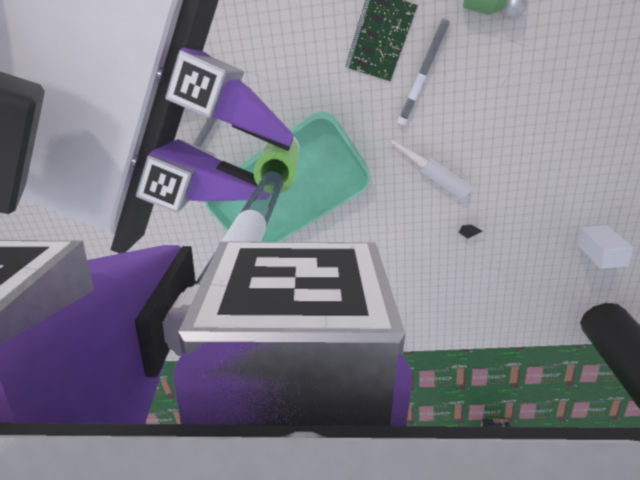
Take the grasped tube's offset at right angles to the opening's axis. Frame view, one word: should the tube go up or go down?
up

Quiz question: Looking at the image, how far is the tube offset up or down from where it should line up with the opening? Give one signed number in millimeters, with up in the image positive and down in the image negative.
-2.3 mm

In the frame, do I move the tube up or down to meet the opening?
up

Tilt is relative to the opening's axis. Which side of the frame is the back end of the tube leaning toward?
Left
